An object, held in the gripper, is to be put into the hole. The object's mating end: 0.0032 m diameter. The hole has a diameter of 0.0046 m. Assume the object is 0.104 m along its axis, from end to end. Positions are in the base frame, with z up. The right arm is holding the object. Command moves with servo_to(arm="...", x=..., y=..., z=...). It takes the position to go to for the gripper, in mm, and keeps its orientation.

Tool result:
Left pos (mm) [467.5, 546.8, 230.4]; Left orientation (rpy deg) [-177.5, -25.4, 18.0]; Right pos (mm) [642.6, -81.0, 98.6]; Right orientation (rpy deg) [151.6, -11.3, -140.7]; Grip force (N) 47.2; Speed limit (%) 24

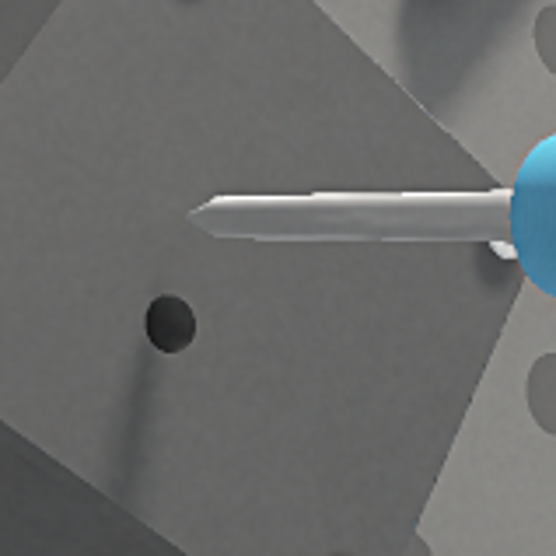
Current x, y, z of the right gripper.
[642.6, -81.0, 98.6]
